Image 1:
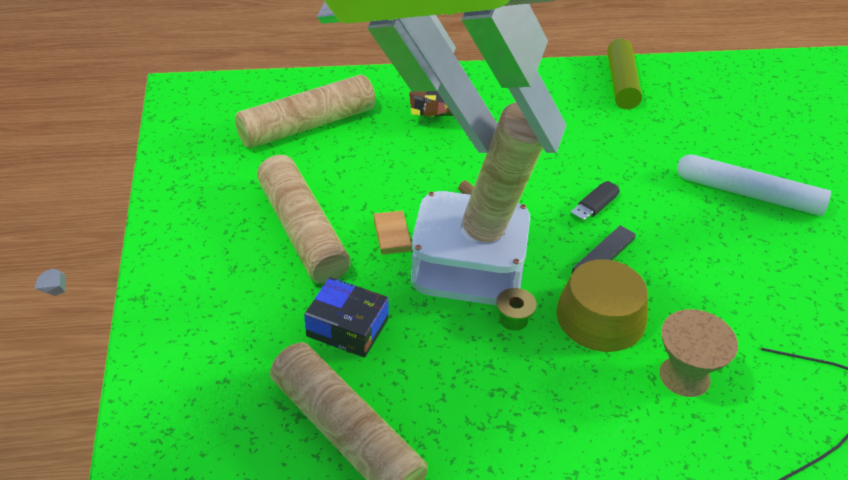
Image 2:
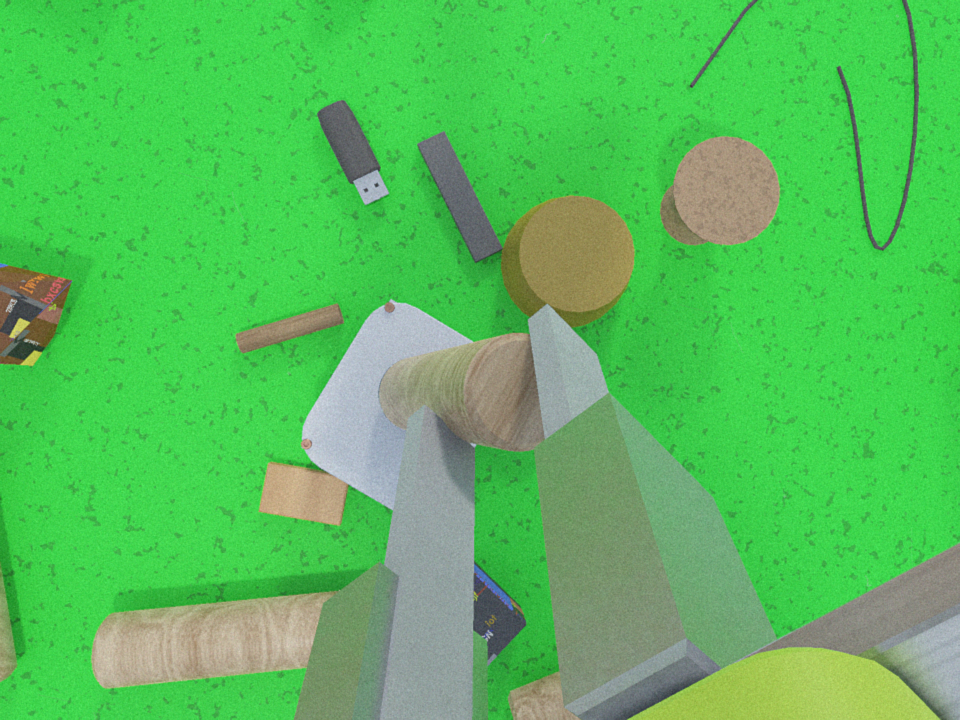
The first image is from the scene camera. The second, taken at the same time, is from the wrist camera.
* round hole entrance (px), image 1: x=482, y=228
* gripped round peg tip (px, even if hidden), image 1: x=483, y=224
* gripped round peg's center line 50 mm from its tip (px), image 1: x=501, y=181
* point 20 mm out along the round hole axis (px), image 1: x=485, y=206
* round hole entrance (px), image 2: x=415, y=394
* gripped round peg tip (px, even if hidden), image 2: x=415, y=394
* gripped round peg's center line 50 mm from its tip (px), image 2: x=451, y=393
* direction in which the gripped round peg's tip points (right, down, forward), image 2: [-0.33, 0.05, 0.94]
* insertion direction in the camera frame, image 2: [-0.07, 0.02, 1.00]
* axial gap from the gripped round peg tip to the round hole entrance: 4 mm
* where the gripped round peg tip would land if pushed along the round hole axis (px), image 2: x=415, y=393
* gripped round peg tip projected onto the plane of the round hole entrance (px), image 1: x=483, y=228
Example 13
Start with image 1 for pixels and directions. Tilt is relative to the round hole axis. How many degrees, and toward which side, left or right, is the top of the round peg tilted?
9 degrees, right
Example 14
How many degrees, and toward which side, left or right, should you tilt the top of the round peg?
9 degrees, left
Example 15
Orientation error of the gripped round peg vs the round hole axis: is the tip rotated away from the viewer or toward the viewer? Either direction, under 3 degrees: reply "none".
away
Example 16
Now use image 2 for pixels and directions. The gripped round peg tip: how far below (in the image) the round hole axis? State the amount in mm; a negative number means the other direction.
0
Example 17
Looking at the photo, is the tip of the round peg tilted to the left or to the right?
To the left.
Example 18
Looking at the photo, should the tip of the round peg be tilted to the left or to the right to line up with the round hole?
To the right.
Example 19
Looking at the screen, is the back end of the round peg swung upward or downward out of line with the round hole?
upward
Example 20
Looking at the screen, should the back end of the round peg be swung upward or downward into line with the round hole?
downward
